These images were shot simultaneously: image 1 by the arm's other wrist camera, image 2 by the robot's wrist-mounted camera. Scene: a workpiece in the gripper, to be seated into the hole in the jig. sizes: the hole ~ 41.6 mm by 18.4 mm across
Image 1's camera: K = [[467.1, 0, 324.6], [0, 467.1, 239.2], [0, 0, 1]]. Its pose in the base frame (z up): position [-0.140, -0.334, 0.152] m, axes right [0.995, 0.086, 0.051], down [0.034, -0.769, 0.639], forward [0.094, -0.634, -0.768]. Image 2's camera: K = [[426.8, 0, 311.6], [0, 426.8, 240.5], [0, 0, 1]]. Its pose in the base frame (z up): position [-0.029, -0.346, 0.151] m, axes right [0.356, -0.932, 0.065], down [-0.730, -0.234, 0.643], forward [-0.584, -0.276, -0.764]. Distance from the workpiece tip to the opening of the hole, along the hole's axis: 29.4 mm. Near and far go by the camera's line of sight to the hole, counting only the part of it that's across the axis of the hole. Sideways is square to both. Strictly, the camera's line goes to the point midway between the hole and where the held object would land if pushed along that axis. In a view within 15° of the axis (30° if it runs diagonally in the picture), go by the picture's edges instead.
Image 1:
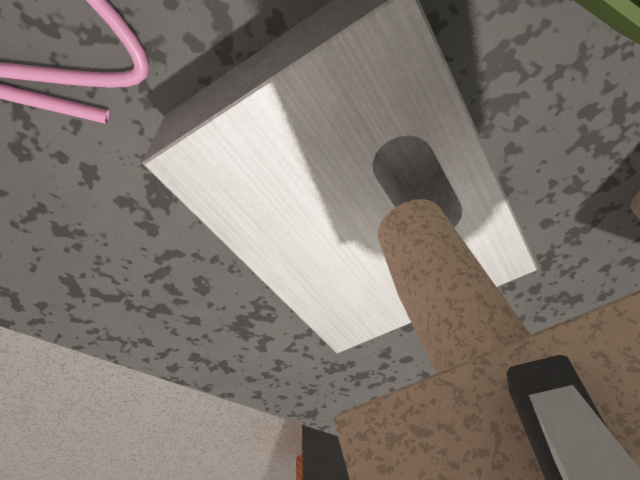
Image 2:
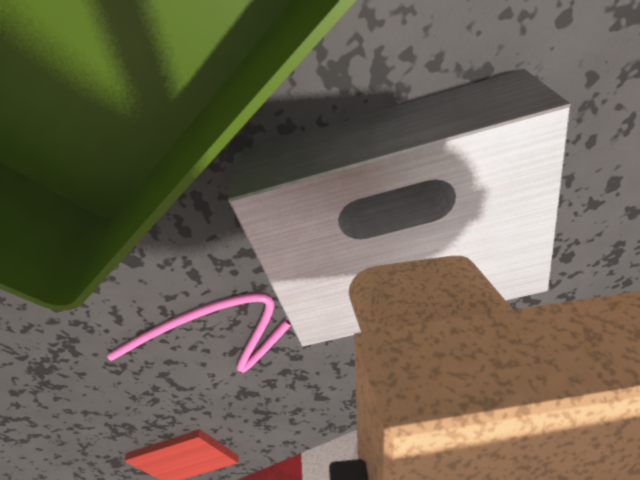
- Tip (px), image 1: (418, 257)
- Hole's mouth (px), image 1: (419, 190)
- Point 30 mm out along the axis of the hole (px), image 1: (442, 254)
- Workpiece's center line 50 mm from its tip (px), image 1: (522, 436)
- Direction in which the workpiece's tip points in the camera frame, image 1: [-0.24, -0.63, 0.74]
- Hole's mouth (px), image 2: (396, 210)
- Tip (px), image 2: (413, 283)
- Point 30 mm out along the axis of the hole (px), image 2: (418, 270)
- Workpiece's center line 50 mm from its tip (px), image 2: (494, 424)
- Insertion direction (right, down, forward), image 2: [-0.07, -0.64, 0.76]
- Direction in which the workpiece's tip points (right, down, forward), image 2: [-0.13, -0.49, 0.86]
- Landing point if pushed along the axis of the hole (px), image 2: (392, 224)
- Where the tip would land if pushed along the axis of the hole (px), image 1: (399, 194)
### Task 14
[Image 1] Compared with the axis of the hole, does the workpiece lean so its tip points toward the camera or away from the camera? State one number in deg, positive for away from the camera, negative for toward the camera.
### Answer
-5
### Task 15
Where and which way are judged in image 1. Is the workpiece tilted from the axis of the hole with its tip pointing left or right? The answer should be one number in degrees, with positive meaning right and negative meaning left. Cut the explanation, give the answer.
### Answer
-10
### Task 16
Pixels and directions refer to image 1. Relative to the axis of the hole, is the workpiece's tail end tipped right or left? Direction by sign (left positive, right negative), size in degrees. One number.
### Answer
-10
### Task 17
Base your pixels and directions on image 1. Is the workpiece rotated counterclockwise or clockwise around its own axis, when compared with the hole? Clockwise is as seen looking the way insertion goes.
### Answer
Clockwise
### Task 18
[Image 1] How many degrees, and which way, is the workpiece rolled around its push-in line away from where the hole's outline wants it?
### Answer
13° clockwise.
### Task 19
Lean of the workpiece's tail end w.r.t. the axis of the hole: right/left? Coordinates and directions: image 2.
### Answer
Right
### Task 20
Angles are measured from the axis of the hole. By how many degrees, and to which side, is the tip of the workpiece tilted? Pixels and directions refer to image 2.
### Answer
7° to the left
